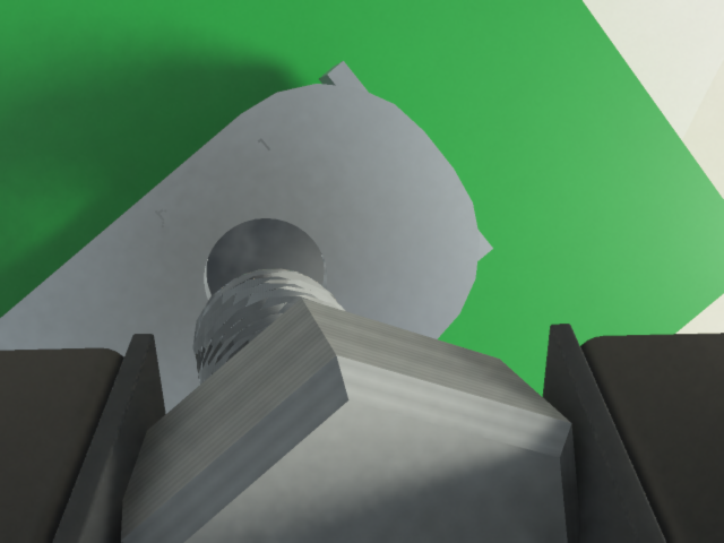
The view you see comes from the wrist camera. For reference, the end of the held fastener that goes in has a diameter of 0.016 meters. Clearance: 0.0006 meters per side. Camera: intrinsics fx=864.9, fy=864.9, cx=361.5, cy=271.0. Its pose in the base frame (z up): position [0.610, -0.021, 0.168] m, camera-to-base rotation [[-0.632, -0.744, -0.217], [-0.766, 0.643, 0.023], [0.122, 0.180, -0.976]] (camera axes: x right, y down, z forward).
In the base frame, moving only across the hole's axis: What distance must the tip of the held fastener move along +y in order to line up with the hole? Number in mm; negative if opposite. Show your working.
Move right ≈ 0.0 mm, along [-0.64, -0.77, 0.00]
Move down in the image ≈ 0.0 mm, along [-0.77, 0.64, 0.00]
y: 0.0 × -0.77 + 0.0 × 0.64 = 0.0 mm
So: 0.0

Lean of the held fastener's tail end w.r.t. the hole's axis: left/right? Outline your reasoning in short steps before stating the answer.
Tip at x=270, y=339
30 mm back along its center line: x=328, y=477
If it were straight, that would be at x=279, y=451
The difference has a component of 49.4 px right
At about 14.36 px/mm, that's 49.4 / 14.36 = 3.4 mm
Its tail end leans asin(3.4 / 30) = 7° that way, so its tip points left
So: right

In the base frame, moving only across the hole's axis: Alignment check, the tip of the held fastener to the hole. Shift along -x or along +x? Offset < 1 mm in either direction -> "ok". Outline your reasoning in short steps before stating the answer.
Move right ≈ 0.0 mm, along [-0.64, -0.77, 0.00]
Move down in the image ≈ 0.0 mm, along [-0.77, 0.64, 0.00]
x: 0.0 × -0.64 + 0.0 × -0.77 = 0.0 mm
So: ok

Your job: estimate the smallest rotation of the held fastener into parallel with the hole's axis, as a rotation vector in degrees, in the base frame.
[-2, 8, 0]

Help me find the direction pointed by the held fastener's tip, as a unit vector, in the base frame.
[0.13, 0.04, -0.99]

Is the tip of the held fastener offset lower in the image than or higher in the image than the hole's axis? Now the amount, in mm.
0.0 mm

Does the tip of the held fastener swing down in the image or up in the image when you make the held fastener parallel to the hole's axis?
down
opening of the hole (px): x=266, y=279
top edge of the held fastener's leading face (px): x=270, y=271
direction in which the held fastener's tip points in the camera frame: [-0.23, -0.25, 0.94]

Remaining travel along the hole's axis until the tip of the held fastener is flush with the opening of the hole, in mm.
Unclear from nearly end-on: probably 30 to 43 mm. A look from the side would settle it.
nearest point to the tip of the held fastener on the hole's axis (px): x=270, y=339
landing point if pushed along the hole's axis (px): x=266, y=279
